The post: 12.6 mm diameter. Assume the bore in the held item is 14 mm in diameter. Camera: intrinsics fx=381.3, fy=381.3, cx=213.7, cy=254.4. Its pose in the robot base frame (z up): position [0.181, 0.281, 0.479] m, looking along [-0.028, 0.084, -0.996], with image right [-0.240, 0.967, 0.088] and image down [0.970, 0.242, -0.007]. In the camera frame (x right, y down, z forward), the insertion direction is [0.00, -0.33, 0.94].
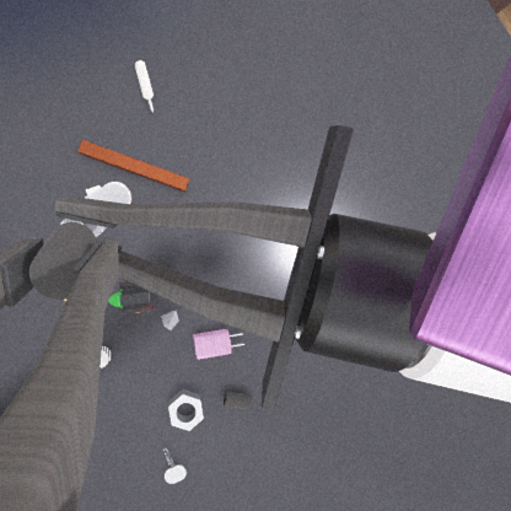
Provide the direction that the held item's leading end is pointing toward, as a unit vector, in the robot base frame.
[-0.31, -0.19, -0.93]

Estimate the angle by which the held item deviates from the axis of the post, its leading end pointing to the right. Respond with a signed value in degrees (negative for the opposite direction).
-11

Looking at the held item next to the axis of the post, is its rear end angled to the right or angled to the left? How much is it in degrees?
right, 11 degrees

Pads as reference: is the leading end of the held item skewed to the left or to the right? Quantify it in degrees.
left, 11 degrees

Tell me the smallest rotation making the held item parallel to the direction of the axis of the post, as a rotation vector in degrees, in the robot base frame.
[11, 2, -4]

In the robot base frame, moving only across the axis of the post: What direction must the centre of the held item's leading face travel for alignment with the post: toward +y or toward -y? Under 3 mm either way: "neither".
-y

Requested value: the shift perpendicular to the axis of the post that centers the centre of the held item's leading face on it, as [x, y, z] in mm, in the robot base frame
[1.6, -6.9, -0.6]

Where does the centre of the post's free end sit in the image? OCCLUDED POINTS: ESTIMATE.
(63, 237)

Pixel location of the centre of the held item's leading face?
(73, 243)

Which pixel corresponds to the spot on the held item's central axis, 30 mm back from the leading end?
(60, 272)

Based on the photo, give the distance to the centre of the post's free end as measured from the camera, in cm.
16.9 cm

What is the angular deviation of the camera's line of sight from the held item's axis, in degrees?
20 degrees

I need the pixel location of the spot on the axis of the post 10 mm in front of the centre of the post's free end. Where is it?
(53, 244)

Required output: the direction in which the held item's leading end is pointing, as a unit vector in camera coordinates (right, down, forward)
[-0.20, -0.34, 0.92]

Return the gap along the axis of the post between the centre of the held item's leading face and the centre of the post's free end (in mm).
9 mm

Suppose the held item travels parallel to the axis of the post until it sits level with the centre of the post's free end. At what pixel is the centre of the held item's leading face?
(80, 237)
